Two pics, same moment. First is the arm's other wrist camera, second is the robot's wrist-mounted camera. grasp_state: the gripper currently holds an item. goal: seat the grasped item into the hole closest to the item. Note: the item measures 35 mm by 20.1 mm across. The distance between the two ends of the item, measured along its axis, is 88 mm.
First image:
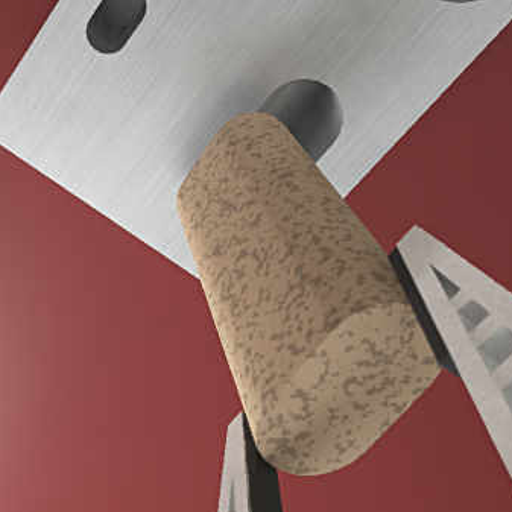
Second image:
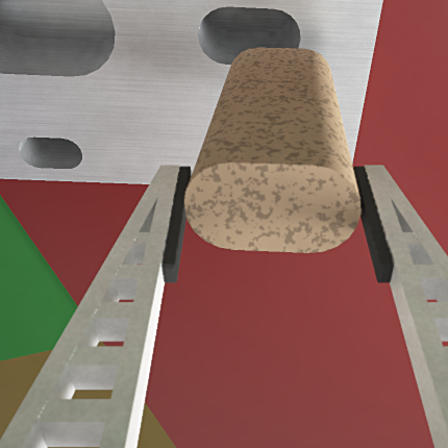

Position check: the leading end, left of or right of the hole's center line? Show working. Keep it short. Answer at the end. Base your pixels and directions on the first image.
Leading end at x=233, y=176, hole at x=281, y=143
Gap along the axis ≈ 13.9 mm
Pushed straight in, it lands at x=230, y=157
Its miss has a component of 52.8 px left
Scale that way ≈ 3.88 px/mm
Offset = 52.8 / 3.88 = 13.6 mm
So: left
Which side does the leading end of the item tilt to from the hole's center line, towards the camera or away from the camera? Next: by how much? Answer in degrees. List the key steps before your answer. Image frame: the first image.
Leading end at x=233, y=176
50 mm back along its center line: x=285, y=273
If it were straight, that would be at x=244, y=269
The difference has a component of 14.3 px away from the camera
At about 4.53 px/mm, that's 14.3 / 4.53 = 3.2 mm
Its tail end leans asin(3.2 / 50) = 4° that way, so its leading end points towards the camera
So: towards, 4°
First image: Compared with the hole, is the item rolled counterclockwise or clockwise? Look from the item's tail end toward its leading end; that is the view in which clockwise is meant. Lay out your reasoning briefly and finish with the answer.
Across its leading end, its midline runs from x=193, y=230 to x=275, y=118
Matched to the hole, that would run from x=191, y=228 to x=277, y=120
So it's rolled about 3° counterclockwise
So: counterclockwise
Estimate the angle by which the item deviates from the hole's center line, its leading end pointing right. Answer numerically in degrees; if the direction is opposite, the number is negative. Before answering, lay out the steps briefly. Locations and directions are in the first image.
Leading end at x=233, y=176
50 mm back along its center line: x=285, y=273
If it were straight, that would be at x=244, y=269
The difference has a component of 38.5 px right
At about 5.22 px/mm, that's 38.5 / 5.22 = 7.4 mm
Its tail end leans asin(7.4 / 50) = 9° that way, so its leading end points left
So: -9
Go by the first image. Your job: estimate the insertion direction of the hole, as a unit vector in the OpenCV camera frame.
[0.08, -0.48, 0.87]
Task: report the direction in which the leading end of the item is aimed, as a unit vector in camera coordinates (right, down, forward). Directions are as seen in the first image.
[-0.08, -0.50, 0.86]
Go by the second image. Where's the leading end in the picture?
x=279, y=77
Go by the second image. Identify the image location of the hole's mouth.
x=249, y=37
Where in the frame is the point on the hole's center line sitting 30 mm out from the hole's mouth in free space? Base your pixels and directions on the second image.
x=249, y=74
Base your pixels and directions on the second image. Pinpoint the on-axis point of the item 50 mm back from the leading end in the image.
x=276, y=134
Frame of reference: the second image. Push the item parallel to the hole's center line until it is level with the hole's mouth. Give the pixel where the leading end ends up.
x=278, y=60
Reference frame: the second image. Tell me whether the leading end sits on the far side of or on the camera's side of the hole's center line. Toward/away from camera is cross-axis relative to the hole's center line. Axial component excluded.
far side
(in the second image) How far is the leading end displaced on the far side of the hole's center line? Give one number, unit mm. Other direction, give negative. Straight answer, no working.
9.3
